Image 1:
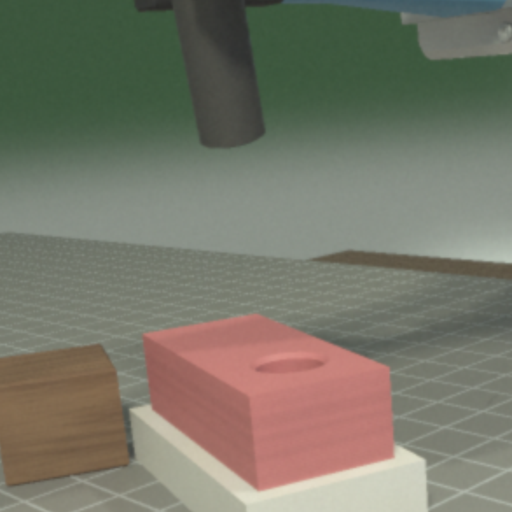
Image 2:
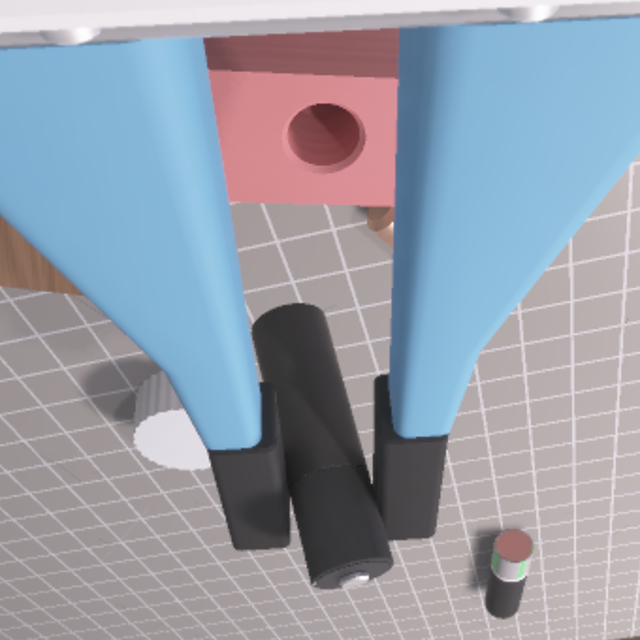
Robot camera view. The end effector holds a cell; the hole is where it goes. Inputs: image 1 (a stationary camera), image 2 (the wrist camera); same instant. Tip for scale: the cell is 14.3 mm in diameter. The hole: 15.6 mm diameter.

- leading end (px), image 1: (233, 138)
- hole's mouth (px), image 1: (289, 362)
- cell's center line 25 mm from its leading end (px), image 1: (211, 16)
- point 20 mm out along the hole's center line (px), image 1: (281, 272)
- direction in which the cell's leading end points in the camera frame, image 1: [0.14, 0.84, 0.52]
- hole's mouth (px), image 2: (323, 139)
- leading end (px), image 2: (288, 323)
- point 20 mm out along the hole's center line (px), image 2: (329, 202)
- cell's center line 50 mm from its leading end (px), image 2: (353, 575)
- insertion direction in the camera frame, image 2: [-0.07, -0.84, 0.54]
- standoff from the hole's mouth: 48.6 mm
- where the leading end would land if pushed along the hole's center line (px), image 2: (281, 156)
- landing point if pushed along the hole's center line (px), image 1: (254, 358)
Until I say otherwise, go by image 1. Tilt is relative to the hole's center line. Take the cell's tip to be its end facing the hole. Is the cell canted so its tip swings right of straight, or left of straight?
Right
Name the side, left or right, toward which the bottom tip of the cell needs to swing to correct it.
left
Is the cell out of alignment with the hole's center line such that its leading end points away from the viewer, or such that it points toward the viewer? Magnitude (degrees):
away, 14°
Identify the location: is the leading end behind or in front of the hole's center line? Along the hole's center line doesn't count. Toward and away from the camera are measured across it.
behind
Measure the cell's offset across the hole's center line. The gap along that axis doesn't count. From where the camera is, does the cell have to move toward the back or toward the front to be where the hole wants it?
front
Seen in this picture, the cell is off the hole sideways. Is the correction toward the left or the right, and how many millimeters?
Toward the right, 7.7 mm
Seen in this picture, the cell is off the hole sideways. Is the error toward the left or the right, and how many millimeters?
Toward the left, 7.7 mm
